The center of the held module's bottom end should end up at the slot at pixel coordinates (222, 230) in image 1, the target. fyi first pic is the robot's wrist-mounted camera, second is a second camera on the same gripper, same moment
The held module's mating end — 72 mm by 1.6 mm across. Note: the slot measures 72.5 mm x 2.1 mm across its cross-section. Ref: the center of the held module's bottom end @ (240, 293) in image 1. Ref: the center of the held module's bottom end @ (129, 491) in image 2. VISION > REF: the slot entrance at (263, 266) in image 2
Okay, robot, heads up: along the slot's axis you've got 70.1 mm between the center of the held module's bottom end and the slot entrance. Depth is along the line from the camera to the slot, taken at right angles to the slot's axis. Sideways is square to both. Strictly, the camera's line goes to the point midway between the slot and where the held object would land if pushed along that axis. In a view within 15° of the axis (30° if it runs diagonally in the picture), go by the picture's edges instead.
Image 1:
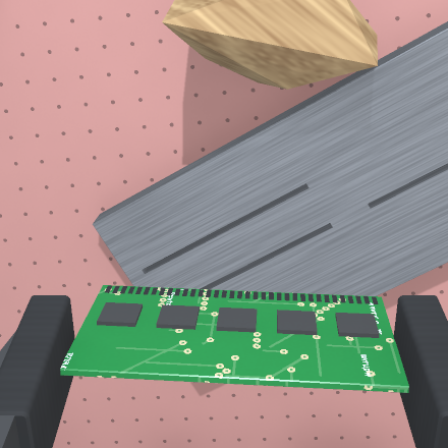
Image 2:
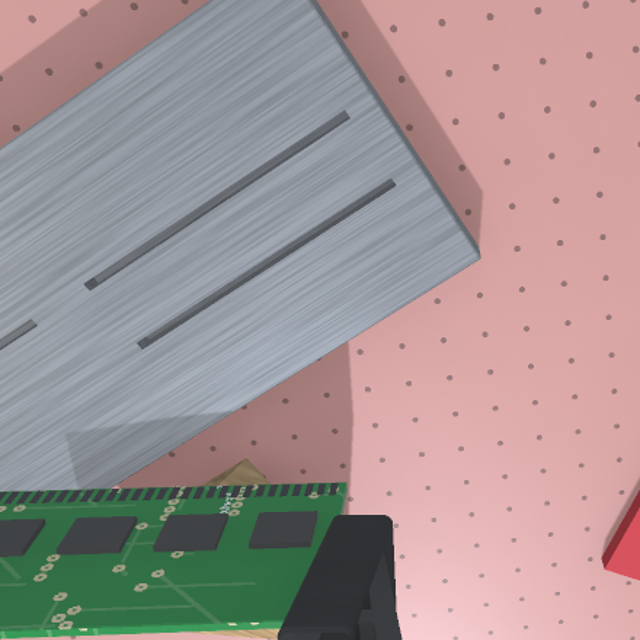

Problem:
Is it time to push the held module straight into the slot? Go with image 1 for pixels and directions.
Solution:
No. Roll the held module 32° counterclockwise, as seen from its tail end. Move the held module 9.3 mm left and 18.5 mm to the far side. Then slide it straight in.
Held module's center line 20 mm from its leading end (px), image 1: (235, 339)
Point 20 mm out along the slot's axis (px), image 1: (216, 255)
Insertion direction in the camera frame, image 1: [0.10, -0.21, 0.97]
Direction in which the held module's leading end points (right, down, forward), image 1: [0.06, -0.20, 0.98]
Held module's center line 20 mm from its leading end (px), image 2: (85, 566)
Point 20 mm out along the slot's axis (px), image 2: (248, 295)
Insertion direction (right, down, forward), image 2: [-0.10, -0.42, 0.90]
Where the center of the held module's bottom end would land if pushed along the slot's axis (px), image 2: (217, 333)
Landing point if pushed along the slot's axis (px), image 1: (257, 190)
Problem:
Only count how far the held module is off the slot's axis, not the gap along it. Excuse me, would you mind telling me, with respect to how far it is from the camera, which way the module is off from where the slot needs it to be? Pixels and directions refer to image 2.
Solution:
Too far from the camera
